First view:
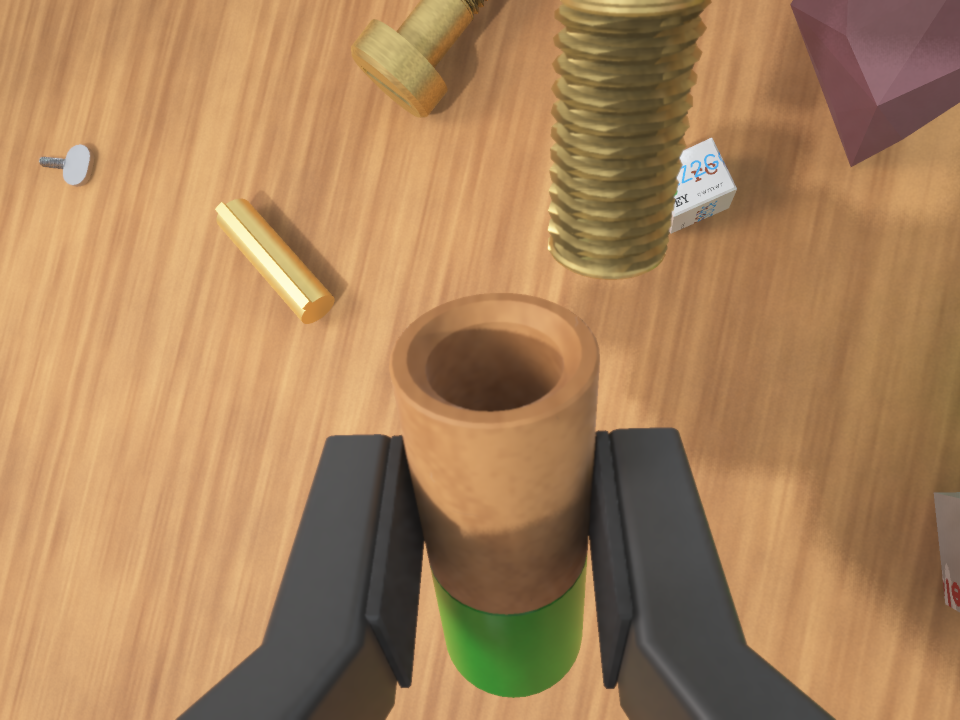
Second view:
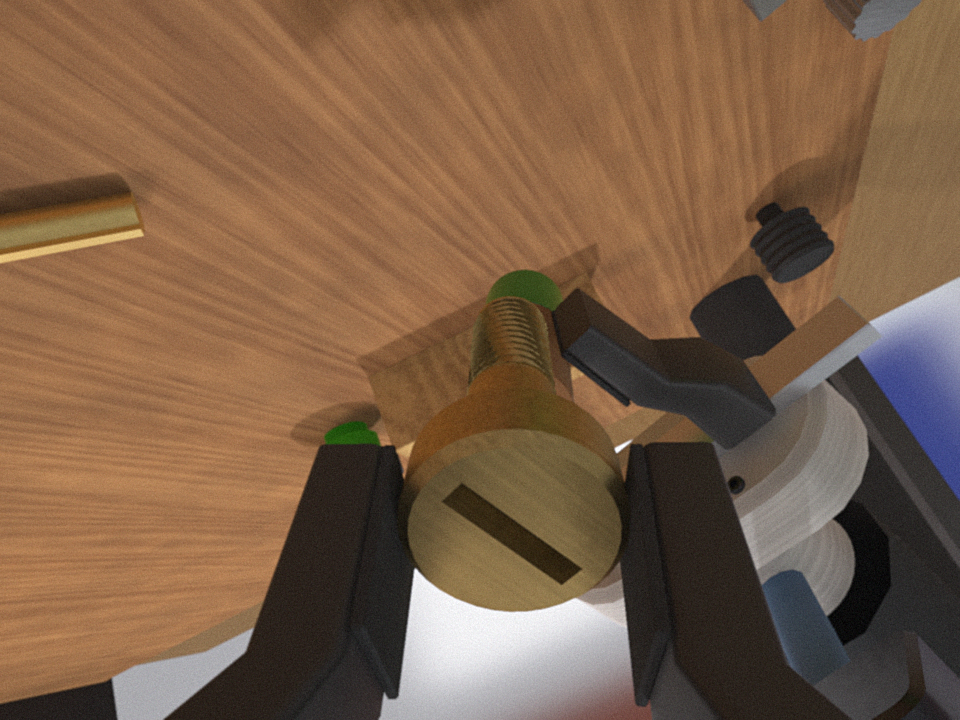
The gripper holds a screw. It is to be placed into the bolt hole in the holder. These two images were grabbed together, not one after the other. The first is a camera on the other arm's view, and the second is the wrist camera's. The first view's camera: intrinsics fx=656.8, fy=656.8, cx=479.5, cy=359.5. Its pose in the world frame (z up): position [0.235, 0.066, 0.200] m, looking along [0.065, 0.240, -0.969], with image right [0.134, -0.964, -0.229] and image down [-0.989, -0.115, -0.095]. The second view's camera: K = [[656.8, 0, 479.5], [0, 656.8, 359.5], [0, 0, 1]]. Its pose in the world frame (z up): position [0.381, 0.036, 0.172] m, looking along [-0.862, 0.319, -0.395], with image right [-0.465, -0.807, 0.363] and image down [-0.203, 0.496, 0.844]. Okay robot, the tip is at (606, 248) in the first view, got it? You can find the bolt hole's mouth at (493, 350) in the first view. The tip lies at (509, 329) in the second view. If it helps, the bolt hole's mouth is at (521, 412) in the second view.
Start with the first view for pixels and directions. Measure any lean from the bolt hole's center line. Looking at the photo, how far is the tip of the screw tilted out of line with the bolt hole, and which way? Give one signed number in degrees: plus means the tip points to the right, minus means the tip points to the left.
-1.6°
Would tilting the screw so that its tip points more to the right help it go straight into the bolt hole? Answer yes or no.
yes
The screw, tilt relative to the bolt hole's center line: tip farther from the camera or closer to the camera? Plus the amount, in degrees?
Farther, 1.5°
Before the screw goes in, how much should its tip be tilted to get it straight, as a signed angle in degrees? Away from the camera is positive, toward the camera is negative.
-1.5°
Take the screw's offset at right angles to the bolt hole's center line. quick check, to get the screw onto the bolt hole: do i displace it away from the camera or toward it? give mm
toward the camera, 17.9 mm
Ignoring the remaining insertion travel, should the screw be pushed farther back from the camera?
No.
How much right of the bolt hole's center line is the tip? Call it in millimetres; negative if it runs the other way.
14.0
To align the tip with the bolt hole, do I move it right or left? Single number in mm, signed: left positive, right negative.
14.0
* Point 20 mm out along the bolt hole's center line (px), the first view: (482, 193)
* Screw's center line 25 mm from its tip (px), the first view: (626, 50)
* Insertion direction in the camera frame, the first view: [0.07, 0.76, 0.64]
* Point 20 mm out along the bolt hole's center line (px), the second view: (520, 462)
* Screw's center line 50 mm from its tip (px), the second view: (512, 469)
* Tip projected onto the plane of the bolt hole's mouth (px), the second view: (510, 323)
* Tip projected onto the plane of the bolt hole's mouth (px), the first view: (605, 267)
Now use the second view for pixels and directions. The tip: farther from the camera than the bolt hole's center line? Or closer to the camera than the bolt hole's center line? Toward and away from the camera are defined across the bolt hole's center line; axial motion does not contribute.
Closer
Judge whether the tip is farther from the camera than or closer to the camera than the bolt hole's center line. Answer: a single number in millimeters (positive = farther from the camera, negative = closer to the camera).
-22.5
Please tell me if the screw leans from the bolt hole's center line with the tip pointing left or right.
Left
